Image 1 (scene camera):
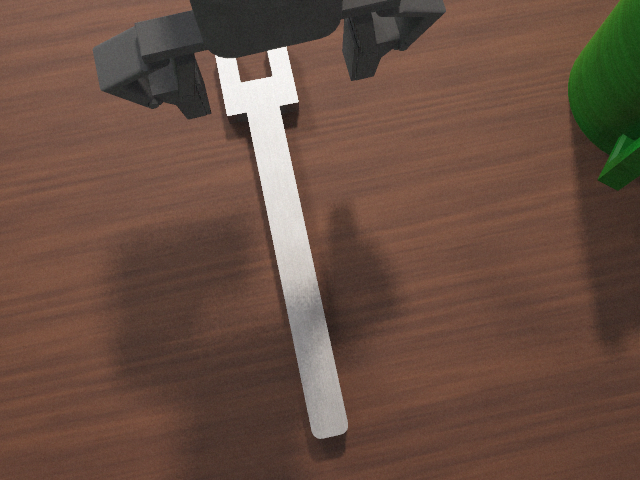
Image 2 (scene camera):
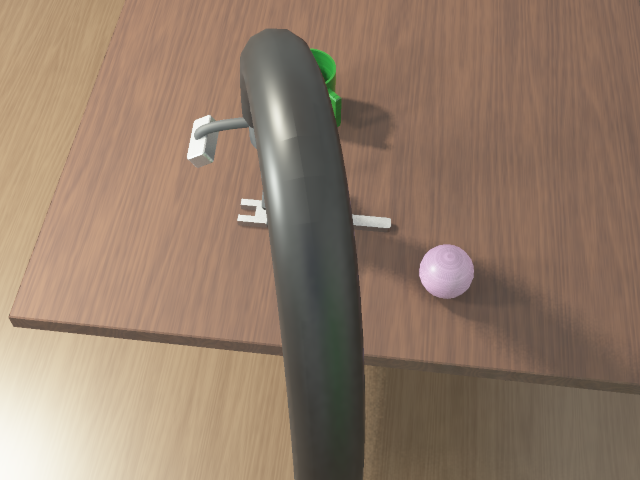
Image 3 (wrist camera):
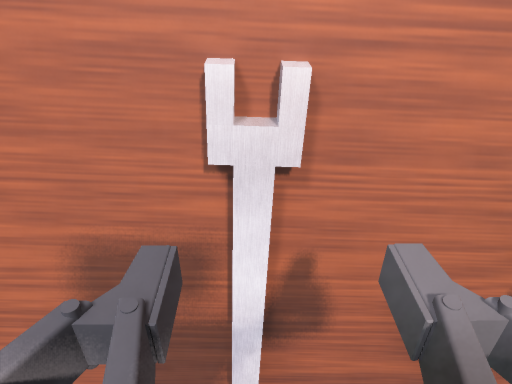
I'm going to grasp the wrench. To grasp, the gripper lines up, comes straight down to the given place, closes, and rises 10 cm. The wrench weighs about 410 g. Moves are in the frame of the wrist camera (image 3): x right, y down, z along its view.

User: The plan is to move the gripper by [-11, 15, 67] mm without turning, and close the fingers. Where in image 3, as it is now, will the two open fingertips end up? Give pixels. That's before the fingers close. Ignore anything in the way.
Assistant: [187, 266] and [316, 265]

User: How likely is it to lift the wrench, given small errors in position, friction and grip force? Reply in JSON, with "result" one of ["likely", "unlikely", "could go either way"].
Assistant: {"result": "could go either way"}
